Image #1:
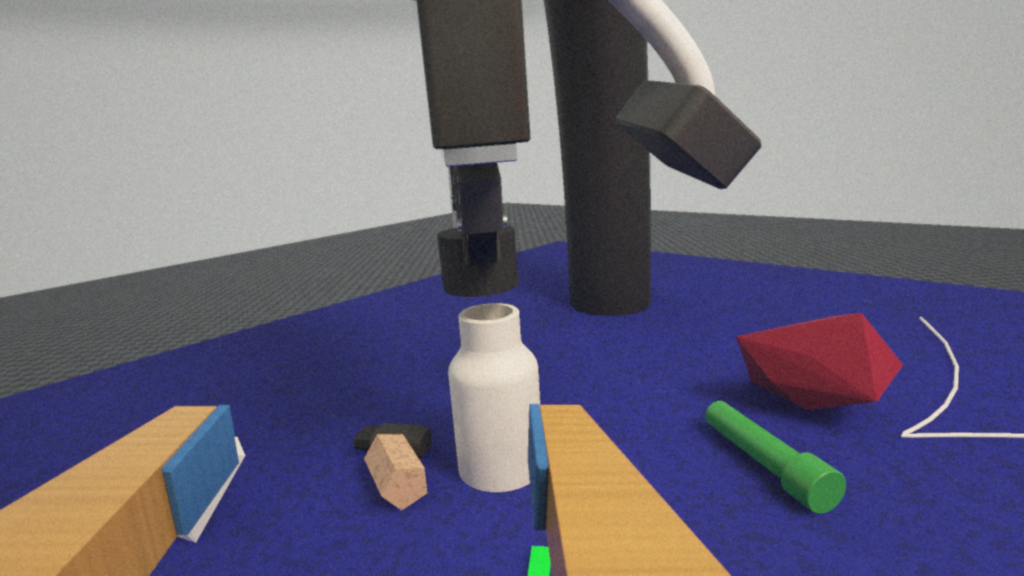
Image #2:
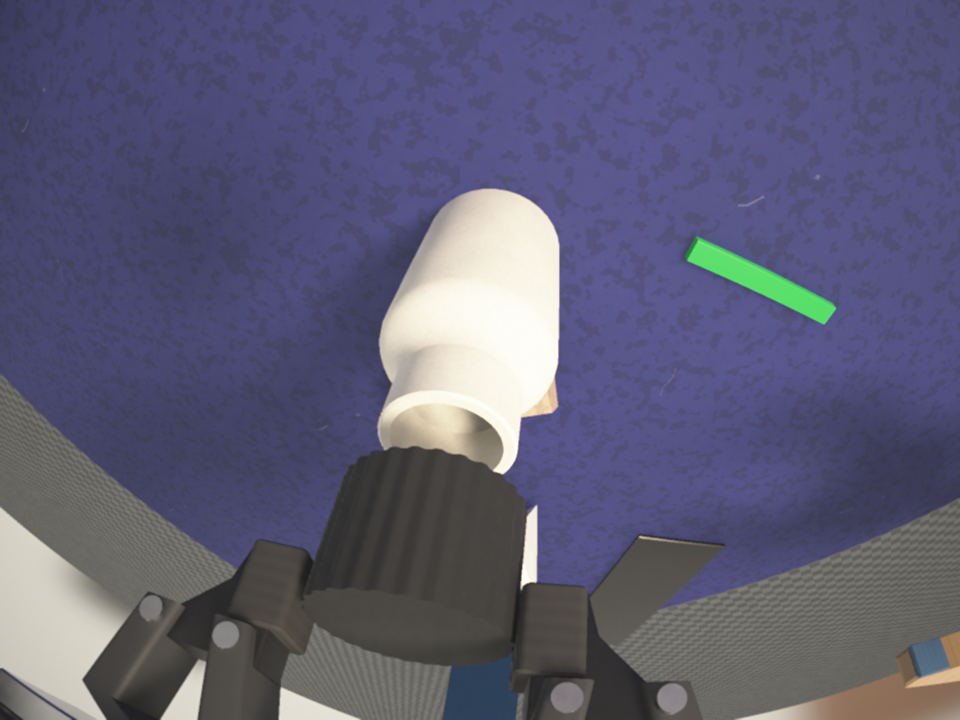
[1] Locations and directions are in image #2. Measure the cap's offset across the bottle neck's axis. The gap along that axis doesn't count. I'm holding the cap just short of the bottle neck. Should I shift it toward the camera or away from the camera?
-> I should shift it toward the camera.

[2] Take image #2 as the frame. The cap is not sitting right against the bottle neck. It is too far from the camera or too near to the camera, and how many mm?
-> Too far from the camera, by 3 mm.

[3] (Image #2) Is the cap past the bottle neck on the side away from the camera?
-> Yes
